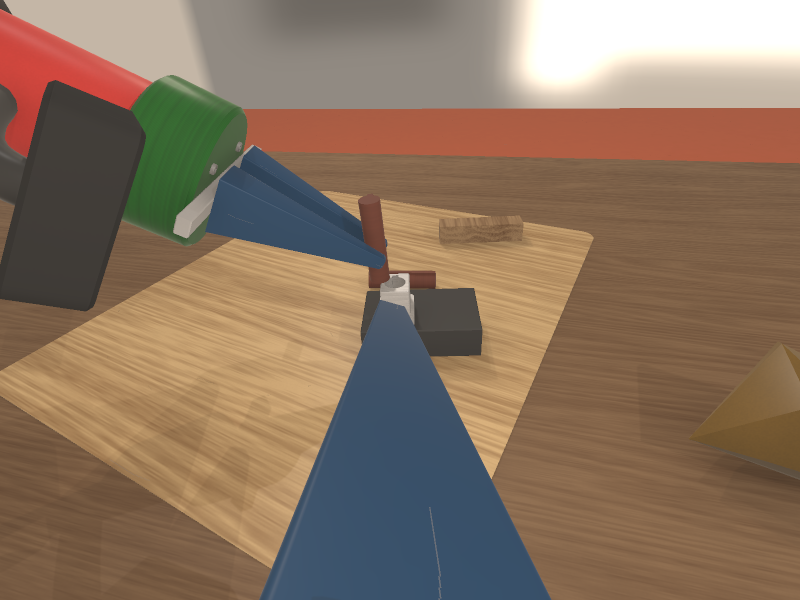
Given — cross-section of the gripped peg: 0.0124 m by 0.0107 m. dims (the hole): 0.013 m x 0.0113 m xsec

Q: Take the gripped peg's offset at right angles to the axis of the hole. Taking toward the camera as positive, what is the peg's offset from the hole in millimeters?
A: -5.0 mm
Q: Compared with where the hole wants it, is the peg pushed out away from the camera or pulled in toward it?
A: Pushed out
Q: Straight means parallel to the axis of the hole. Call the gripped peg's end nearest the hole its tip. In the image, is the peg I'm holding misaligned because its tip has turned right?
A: Yes
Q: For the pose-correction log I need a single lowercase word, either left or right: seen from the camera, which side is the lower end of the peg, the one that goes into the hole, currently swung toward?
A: right
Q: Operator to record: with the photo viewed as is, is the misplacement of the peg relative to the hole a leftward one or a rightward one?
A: Leftward
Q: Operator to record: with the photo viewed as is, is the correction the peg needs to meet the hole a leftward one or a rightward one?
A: Rightward
